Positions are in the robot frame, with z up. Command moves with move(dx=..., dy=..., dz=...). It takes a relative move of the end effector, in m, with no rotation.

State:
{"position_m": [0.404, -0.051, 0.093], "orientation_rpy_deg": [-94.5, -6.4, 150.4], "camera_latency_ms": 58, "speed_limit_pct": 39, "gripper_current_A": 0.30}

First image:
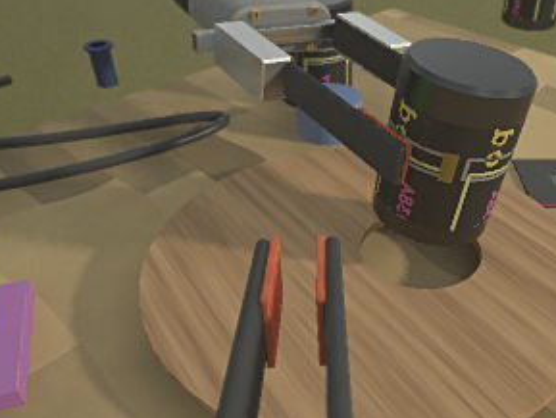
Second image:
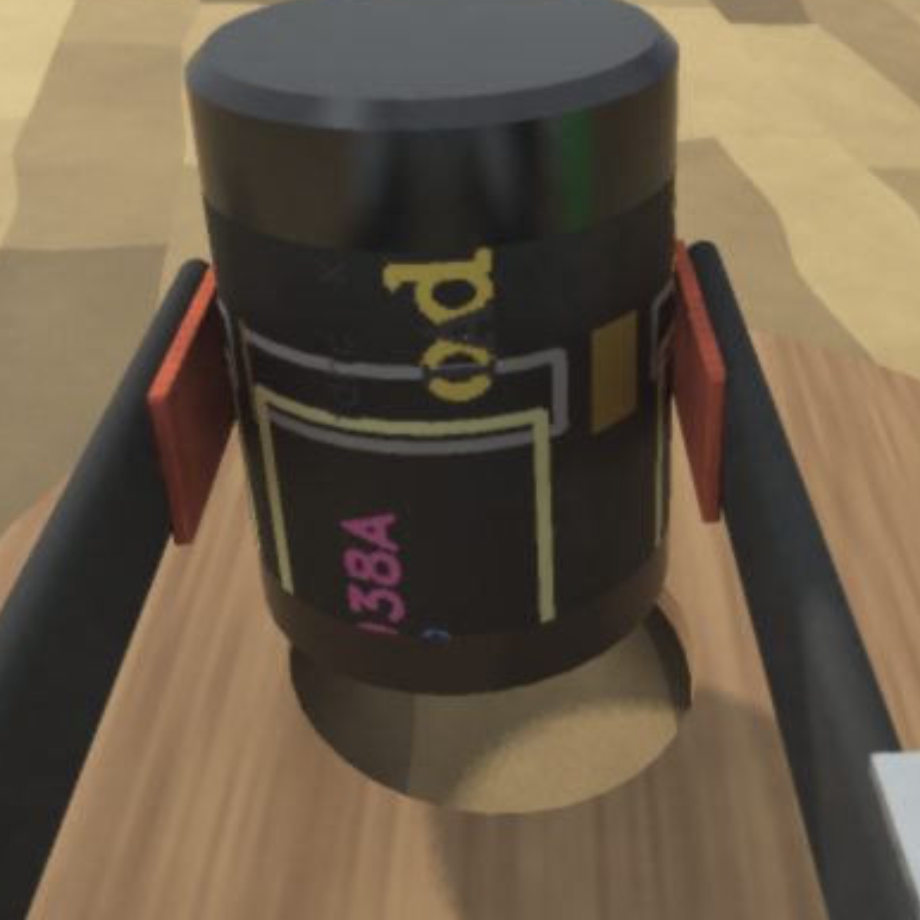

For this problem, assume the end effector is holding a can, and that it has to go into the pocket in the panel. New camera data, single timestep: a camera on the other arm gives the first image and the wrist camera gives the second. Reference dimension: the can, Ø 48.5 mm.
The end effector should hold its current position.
move(dx=0.000, dy=0.000, dz=0.000)
